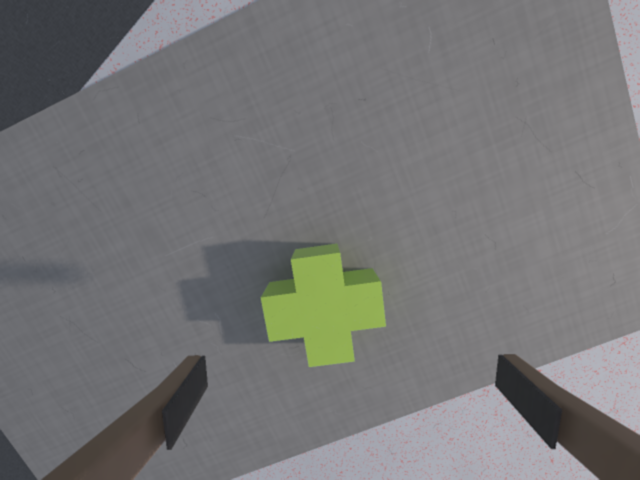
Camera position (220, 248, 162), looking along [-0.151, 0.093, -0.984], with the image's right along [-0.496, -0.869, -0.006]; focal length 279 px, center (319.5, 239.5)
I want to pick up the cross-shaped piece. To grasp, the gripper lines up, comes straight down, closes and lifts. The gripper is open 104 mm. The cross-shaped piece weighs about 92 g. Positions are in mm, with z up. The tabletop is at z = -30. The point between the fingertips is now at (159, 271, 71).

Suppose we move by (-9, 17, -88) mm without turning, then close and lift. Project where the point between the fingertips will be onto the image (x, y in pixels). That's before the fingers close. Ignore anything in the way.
(322, 309)

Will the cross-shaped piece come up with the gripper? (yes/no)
yes
